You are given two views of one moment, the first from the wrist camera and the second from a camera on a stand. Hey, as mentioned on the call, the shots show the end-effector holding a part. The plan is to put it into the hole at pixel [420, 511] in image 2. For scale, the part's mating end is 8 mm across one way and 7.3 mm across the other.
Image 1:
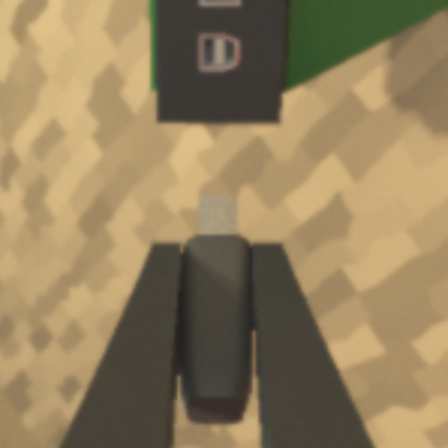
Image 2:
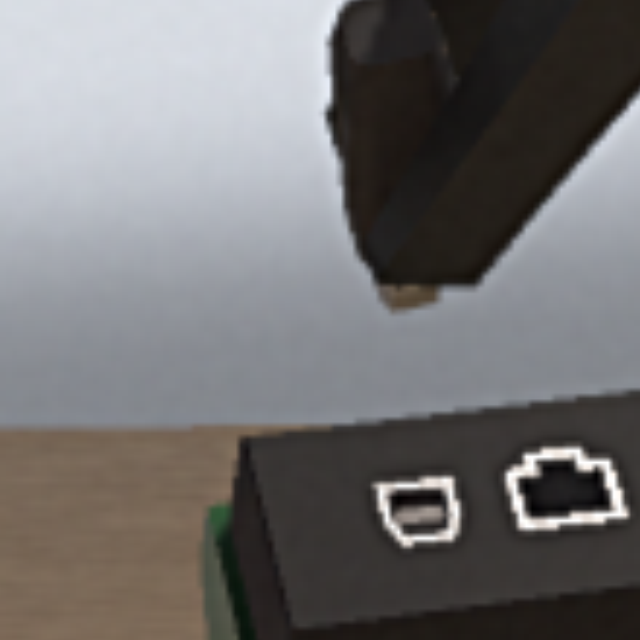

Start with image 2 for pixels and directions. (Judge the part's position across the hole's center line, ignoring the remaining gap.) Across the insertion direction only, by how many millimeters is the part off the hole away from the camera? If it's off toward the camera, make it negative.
-3.1 mm
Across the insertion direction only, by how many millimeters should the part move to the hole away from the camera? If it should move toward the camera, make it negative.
+3.1 mm
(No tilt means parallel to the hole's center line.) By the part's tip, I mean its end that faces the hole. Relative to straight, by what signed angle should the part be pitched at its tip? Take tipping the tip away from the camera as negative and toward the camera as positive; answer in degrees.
+3°
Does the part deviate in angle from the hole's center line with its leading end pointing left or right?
right
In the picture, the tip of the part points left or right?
right
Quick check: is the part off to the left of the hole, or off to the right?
It's off to the left.
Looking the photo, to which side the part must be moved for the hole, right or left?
Right
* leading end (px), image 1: [218, 208]
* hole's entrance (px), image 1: [219, 52]
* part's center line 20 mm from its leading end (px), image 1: [217, 286]
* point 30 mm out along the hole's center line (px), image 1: [219, 120]
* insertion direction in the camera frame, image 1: [0.00, -0.50, 0.87]
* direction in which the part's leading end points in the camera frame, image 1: [0.01, -0.64, 0.77]
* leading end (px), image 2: [409, 285]
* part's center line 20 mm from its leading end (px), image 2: [400, 182]
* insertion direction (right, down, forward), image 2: [-0.11, 0.52, 0.85]
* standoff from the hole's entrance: 50.4 mm
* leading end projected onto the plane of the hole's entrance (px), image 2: [361, 518]
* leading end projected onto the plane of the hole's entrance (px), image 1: [218, 81]
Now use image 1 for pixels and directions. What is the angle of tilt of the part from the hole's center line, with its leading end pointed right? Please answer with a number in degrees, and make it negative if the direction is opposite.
1
